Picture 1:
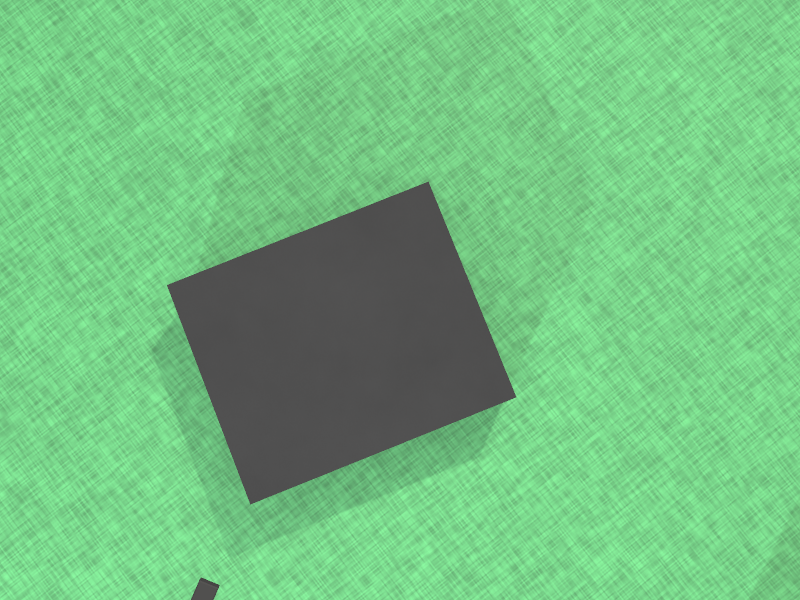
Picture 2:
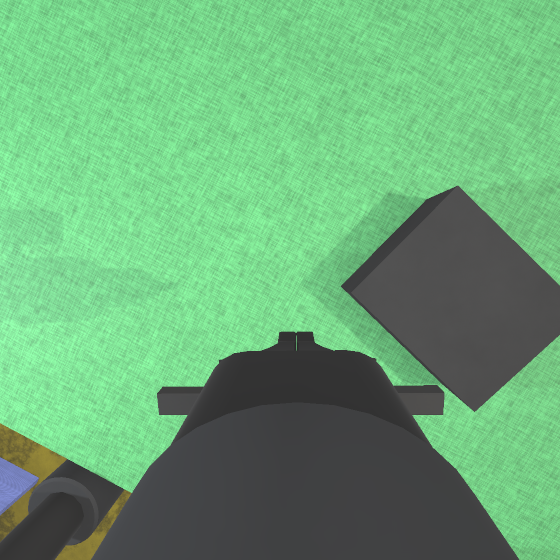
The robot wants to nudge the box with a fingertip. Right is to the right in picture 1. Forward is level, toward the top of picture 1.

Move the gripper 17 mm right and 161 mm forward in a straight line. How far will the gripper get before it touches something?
All the way
